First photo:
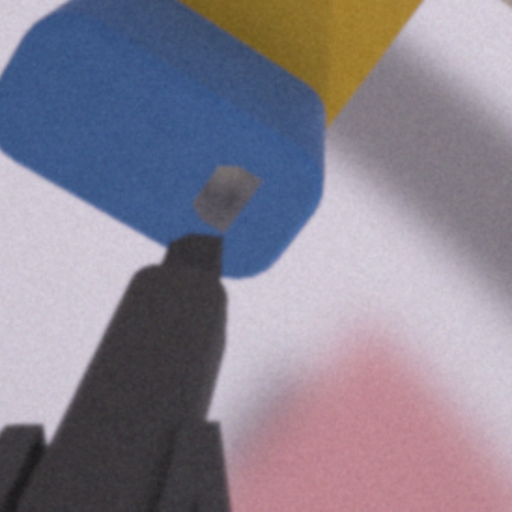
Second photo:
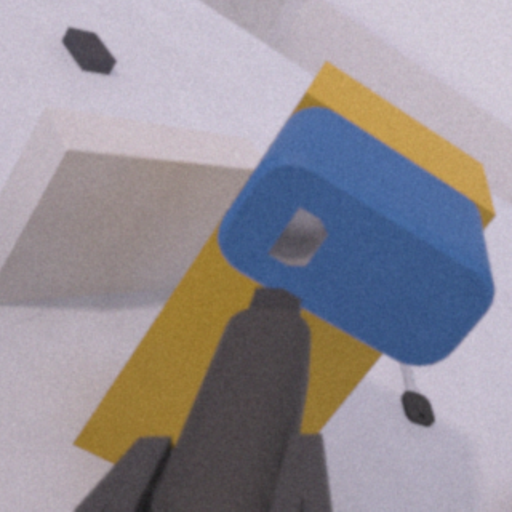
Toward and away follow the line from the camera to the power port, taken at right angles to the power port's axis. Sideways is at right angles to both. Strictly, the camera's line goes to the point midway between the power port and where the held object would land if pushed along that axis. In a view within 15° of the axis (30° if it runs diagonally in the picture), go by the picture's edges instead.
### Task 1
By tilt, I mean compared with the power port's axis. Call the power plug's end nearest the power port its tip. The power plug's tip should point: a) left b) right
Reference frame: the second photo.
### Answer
b
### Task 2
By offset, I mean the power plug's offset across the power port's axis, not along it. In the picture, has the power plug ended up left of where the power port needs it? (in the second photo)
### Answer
No
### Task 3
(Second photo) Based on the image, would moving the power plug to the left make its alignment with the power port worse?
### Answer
No
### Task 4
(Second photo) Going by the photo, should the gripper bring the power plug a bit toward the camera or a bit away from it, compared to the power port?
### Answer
A bit toward the camera, 1.6 mm.
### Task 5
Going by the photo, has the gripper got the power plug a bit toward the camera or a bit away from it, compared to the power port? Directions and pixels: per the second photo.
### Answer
A bit away from the camera, 1.6 mm.
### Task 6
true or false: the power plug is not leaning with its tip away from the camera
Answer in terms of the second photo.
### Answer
false
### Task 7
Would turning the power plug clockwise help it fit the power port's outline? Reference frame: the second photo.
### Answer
Yes.
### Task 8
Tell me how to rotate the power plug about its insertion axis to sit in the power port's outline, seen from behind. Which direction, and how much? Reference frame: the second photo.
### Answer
Clockwise, 30 degrees
